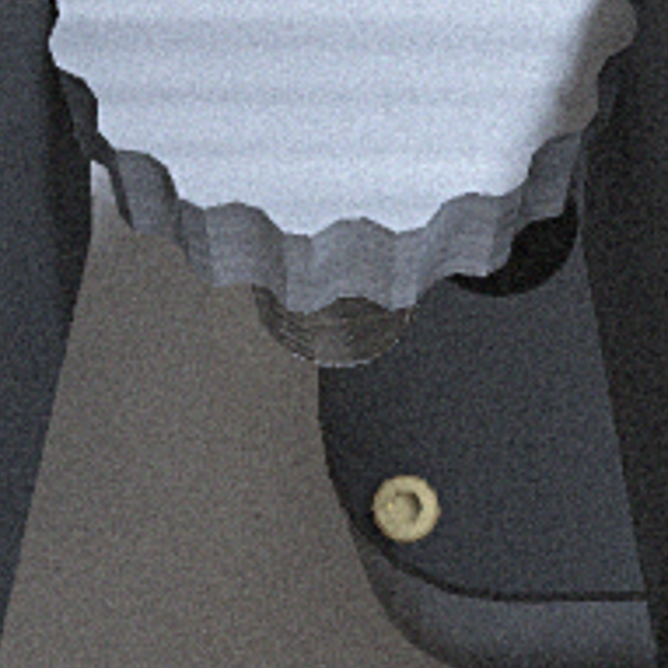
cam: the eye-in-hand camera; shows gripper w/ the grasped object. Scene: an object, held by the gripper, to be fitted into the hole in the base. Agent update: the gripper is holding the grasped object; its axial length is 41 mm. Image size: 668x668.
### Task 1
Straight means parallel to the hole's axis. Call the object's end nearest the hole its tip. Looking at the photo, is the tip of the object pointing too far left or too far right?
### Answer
It's pointing too far left.
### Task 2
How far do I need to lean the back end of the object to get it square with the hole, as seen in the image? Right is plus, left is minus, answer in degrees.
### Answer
-4°
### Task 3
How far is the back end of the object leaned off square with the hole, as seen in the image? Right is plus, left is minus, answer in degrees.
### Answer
4°
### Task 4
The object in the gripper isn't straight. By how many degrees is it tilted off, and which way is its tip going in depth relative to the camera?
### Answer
3°, tip toward the camera
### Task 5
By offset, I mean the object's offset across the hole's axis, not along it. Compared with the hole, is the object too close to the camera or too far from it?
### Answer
Too close
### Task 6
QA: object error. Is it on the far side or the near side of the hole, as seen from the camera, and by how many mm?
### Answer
Near side, 8 mm
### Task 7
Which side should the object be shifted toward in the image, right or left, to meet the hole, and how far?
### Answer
Right, 10 mm
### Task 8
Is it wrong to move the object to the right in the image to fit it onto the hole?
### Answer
No
